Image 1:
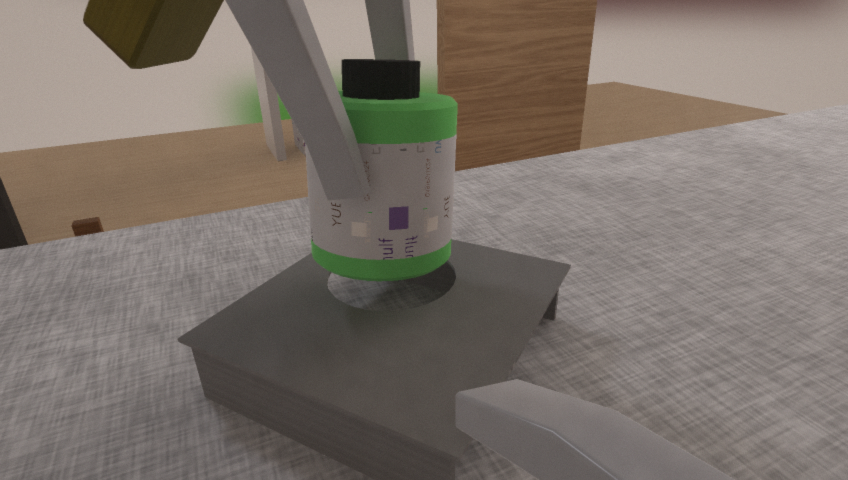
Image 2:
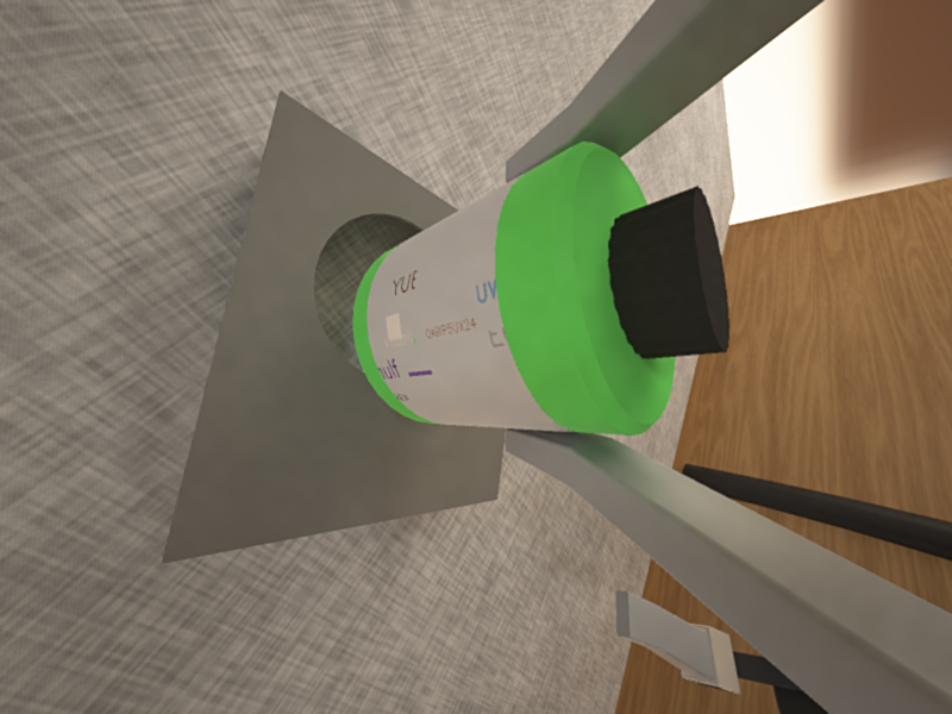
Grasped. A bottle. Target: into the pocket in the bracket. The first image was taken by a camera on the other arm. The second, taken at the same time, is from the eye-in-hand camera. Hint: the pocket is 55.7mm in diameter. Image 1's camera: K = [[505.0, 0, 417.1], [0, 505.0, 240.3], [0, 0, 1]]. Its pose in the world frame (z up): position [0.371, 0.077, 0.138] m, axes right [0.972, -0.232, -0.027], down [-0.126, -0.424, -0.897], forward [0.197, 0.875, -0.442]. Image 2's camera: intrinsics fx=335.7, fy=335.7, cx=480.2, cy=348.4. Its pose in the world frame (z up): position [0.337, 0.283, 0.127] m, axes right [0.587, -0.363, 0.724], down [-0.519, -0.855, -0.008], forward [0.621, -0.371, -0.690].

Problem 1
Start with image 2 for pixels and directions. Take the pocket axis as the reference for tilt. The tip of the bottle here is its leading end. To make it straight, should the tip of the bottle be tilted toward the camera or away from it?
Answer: The tip should be tilted 1.9° away from the camera.

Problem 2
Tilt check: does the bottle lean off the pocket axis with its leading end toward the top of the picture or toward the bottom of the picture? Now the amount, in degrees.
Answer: 5.7° down

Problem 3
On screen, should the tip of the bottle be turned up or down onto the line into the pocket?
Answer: up

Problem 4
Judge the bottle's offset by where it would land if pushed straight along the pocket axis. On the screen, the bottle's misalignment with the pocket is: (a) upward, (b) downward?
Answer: (b) downward

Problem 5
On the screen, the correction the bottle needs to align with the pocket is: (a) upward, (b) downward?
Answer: (a) upward
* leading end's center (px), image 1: x=382, y=253
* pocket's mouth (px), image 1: x=391, y=274
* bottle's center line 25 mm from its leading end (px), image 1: x=381, y=192
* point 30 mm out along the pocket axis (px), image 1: x=388, y=210
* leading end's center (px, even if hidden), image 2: x=433, y=333
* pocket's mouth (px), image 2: x=399, y=298
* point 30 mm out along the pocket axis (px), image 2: x=458, y=286
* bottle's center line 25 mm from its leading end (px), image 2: x=495, y=319
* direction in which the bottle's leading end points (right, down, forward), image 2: [-0.73, 0.11, 0.67]
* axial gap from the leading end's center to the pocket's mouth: 16.9 mm
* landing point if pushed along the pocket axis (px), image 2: x=403, y=335
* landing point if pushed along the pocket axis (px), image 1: x=384, y=290
